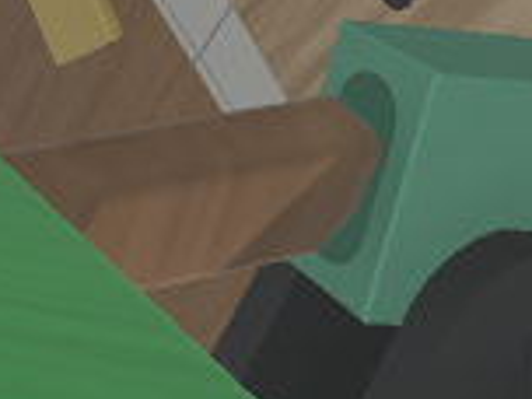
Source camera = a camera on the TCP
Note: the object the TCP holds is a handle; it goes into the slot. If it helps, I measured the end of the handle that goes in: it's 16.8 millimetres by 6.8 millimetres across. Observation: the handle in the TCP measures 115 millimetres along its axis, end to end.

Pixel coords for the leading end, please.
(353, 168)

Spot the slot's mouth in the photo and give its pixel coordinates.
(350, 167)

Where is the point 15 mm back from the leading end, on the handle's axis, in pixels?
(206, 197)

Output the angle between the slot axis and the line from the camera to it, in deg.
50

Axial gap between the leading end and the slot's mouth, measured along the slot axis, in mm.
1.2 mm

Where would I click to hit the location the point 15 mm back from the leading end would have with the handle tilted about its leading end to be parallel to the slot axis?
(212, 160)

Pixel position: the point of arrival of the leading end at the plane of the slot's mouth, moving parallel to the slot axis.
(365, 169)

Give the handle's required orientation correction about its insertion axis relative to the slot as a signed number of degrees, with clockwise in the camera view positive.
-20°

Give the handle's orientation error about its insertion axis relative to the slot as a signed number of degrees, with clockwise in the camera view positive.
20°

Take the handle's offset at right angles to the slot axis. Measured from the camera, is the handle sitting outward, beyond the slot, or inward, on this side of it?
Inward

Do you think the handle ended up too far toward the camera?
Yes

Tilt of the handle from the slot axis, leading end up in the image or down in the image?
Up

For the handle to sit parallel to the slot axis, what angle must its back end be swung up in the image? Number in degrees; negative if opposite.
12

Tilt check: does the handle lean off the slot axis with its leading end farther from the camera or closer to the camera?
Closer

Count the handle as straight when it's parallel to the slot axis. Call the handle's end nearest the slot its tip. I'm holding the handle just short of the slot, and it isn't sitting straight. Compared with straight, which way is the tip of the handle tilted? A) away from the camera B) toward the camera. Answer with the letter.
B

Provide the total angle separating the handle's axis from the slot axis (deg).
13
